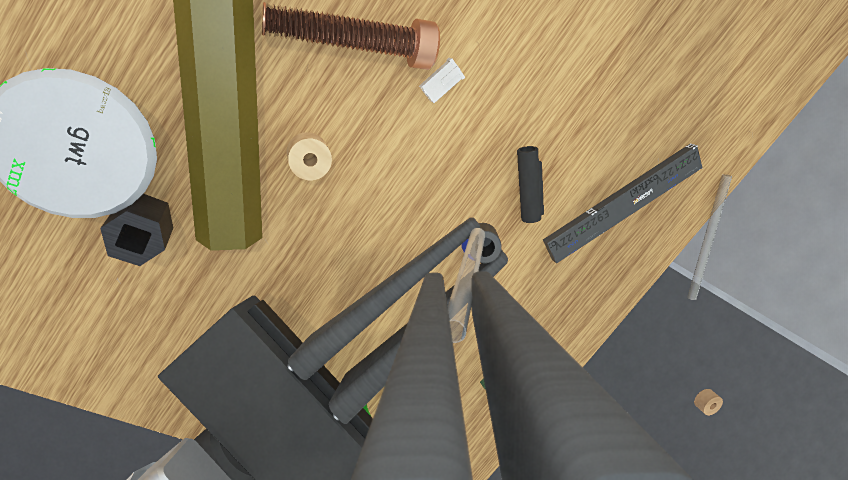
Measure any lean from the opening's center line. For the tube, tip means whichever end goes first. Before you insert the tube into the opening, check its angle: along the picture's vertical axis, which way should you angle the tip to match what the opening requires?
Down
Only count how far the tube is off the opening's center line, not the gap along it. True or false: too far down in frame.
False
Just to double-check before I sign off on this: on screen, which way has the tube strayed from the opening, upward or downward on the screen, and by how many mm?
Upward, 5.9 mm
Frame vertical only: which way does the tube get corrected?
Toward the bottom
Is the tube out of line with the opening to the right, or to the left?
left
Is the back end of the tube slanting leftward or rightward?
It slants leftward.
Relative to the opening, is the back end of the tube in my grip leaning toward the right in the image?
No
